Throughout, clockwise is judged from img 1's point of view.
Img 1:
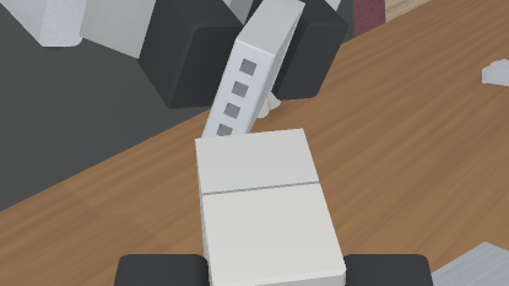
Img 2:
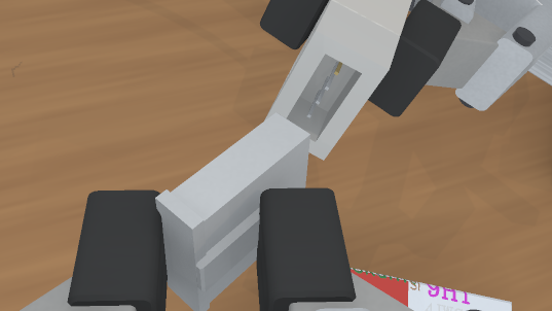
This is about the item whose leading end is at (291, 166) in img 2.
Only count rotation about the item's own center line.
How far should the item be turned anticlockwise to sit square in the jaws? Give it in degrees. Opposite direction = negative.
2
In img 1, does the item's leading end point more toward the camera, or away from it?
Toward
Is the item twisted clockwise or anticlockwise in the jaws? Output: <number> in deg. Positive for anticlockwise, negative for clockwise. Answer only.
-2
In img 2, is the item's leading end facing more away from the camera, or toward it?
Away
